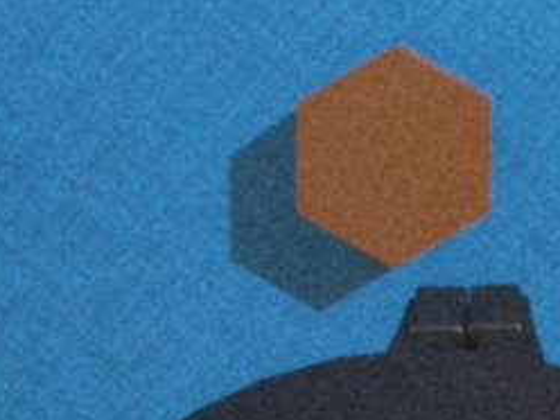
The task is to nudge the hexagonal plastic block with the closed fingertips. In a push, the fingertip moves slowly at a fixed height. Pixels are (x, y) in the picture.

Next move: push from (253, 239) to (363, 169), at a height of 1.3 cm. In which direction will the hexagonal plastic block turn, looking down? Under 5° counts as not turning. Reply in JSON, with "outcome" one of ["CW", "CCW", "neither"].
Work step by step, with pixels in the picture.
In the picture, it goes mostly right.
The center of mass is at (398, 150).
The push's line passes through the center of mass.
Pushing right, through the center of mass, slides it with almost no turn.
Answer: {"outcome": "neither"}
